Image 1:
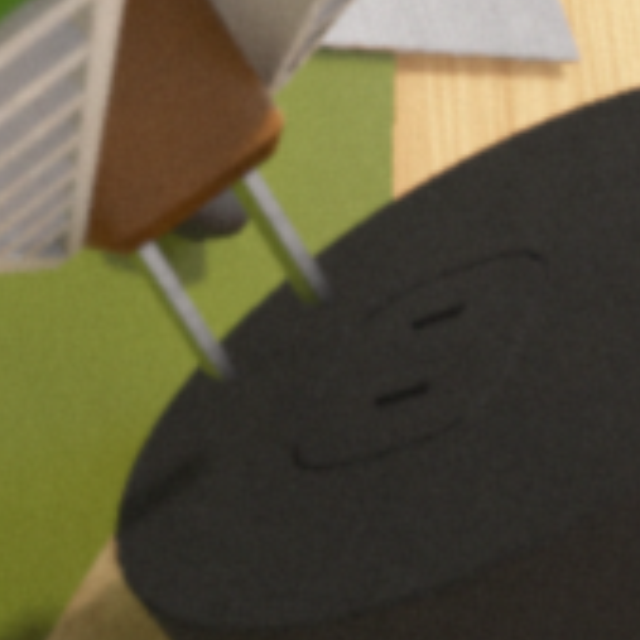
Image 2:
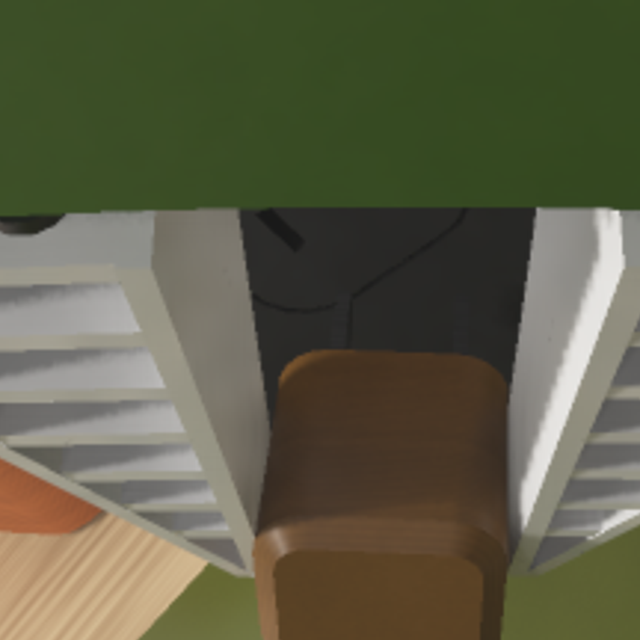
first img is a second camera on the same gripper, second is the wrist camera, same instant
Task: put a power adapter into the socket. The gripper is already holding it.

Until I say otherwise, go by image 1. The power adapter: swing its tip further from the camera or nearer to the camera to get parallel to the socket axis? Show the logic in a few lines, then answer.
If it were straight, the power adapter would be seen about 70° from end-on
It's seen about 73° from end-on
Its tail end leans 73 - 70 = 3° further from the camera, so its tip points nearer to the camera
Answer: further
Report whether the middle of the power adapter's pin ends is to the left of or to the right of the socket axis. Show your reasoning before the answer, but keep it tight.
Tip at (272, 339), socket at (418, 356)
Gap along the axis ≈ 6.9 mm
Pushed straight in, it lands at (309, 391)
Its miss has a component of 108.7 px to the left
Scale that way ≈ 10.06 px/mm
Offset = 108.7 / 10.06 = 10.8 mm
Answer: left
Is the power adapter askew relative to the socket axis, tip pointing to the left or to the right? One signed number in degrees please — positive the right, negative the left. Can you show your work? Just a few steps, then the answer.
Tip at (272, 339)
30 mm back along its center line: (113, 90)
If it were straight, that would be at (101, 101)
The difference has a component of 14.8 px to the right
At about 10.31 px/mm, that's 14.8 / 10.31 = 1.4 mm
Its tail end leans asin(1.4 / 30) = 3° that way, so its tip points to the left
Answer: -3
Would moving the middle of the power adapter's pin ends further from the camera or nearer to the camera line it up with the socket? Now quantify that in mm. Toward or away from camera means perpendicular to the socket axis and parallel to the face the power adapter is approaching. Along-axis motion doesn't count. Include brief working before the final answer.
Image 1: tip at (272, 339), socket at (418, 356)
Image 2: tip at (403, 312), socket at (325, 198)
Let g be the gap along the axis, d the offset away from image 1's camera, and s the offset to the right in image 1
s ≈ -10.8 mm
In image 1 it looks 9.4 mm out along the axis: 0.91 g + 0.41 d + 0.02 s = 9.4
In image 2 it looks 11.9 mm out along the axis: 0.54 g + 0.83 d - 0.15 s = 11.9
Solving: g = 7.1 mm, d = 7.8 mm
Answer: 7.8 mm nearer
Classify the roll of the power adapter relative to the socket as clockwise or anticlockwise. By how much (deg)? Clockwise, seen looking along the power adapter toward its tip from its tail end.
40° clockwise
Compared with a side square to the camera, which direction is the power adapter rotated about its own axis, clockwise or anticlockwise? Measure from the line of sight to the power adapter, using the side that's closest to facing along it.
anticlockwise
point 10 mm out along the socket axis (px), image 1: (362, 275)
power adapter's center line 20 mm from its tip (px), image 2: (393, 438)
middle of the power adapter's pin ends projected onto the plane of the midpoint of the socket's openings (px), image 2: (403, 275)
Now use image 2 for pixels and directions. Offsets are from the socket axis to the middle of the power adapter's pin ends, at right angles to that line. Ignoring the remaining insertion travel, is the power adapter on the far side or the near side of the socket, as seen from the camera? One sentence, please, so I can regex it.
It is on the far side.
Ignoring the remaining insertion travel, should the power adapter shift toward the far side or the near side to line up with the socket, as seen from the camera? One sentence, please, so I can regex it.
It should shift toward the near side.
